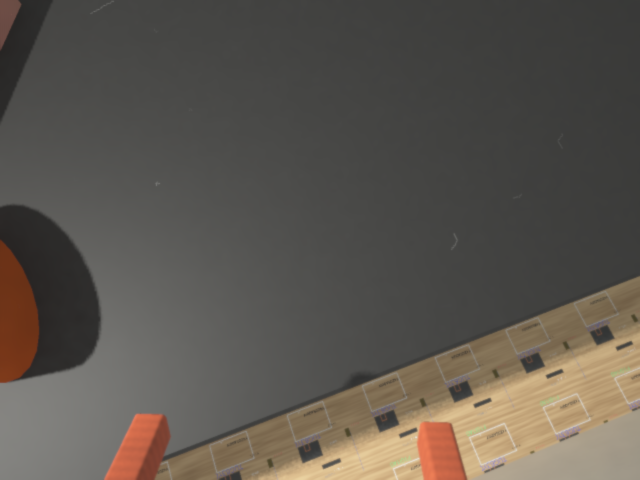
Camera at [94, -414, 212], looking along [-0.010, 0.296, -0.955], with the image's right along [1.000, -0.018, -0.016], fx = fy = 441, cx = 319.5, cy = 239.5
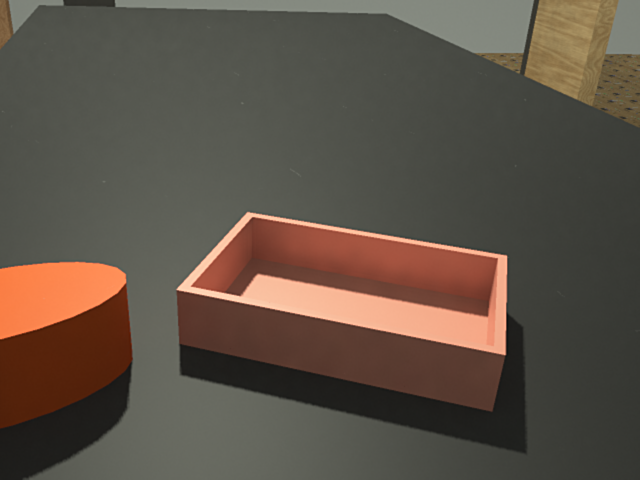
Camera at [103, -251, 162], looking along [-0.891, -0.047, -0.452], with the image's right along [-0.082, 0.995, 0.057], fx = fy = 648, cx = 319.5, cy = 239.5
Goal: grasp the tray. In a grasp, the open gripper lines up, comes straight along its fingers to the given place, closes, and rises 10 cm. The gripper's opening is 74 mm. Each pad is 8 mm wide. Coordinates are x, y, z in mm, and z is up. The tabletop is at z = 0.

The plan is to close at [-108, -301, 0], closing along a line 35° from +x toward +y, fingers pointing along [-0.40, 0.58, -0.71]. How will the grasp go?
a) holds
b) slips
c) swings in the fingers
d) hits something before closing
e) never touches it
d
